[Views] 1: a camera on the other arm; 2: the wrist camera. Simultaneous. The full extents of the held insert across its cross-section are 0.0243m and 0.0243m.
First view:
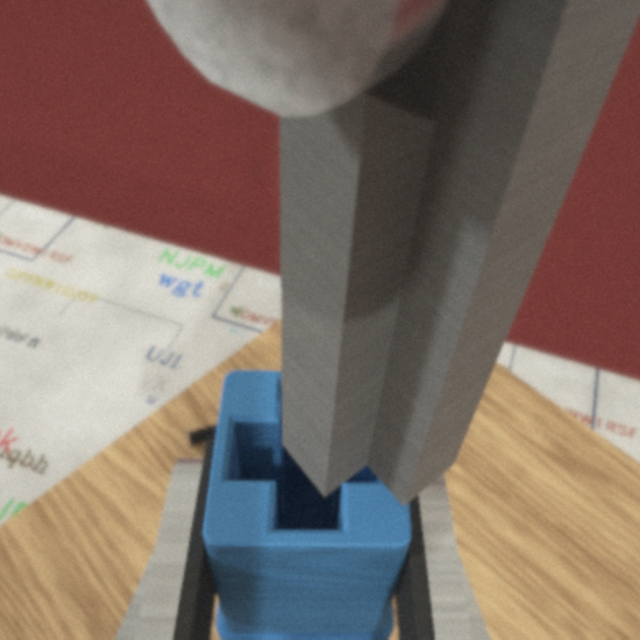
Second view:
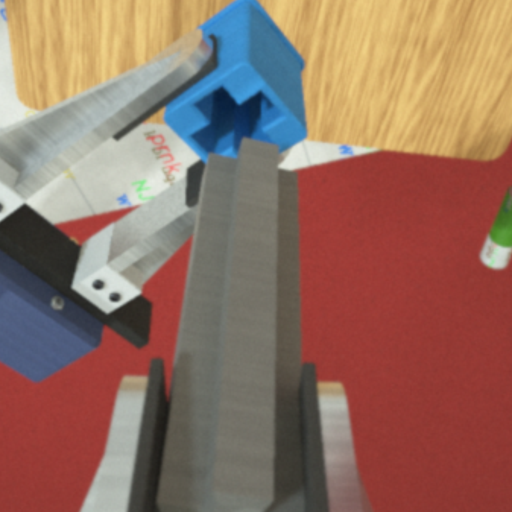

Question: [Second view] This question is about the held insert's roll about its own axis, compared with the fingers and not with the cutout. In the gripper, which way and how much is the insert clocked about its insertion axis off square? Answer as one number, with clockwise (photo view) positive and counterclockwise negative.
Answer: 12°
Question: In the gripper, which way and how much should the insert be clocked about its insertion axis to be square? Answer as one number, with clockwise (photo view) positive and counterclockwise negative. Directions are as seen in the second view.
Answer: -12°
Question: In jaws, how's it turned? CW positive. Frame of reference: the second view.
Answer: +12°
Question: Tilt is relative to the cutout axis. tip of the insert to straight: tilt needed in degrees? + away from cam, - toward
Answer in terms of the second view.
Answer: +3°
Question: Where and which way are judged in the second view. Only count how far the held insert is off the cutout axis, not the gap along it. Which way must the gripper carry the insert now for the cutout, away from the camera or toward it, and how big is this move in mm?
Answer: Toward the camera, 7.6 mm.
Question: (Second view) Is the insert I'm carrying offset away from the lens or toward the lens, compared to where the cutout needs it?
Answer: It's offset away from the lens.
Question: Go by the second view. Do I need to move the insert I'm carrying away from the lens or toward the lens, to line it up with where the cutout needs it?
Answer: I need to move it toward the lens.
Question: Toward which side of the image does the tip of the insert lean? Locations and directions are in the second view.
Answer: Right
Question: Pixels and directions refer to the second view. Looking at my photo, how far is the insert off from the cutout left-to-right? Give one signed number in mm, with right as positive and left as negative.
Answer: +4.2 mm
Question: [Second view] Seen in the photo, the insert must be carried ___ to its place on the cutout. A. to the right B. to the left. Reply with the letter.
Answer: B
